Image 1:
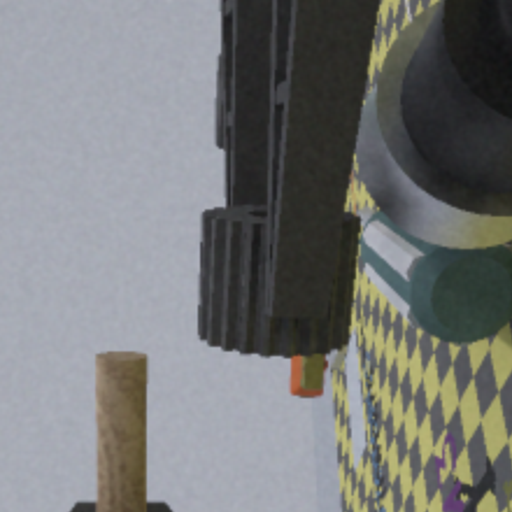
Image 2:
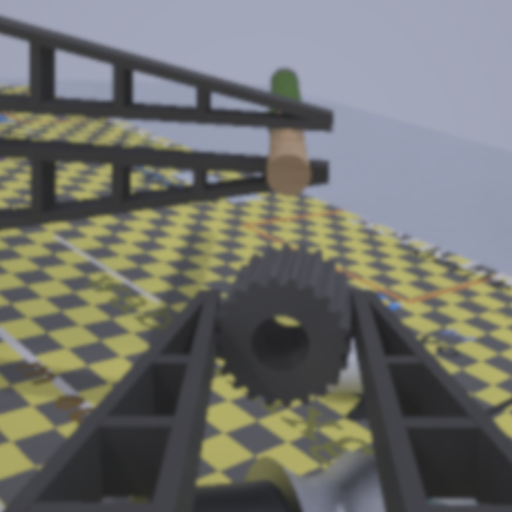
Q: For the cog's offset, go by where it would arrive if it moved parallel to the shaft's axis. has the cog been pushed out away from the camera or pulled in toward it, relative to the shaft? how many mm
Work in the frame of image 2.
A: pushed out away from the camera, 24.1 mm

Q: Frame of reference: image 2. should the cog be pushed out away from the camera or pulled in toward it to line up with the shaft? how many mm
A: pulled in toward the camera, 24.1 mm

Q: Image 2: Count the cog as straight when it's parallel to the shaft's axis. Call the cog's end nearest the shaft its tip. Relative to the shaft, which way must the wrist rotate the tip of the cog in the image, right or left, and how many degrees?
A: Left, 7 degrees

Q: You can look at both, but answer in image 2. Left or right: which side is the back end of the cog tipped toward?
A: Left

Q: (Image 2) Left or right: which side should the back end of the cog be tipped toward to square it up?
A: Right
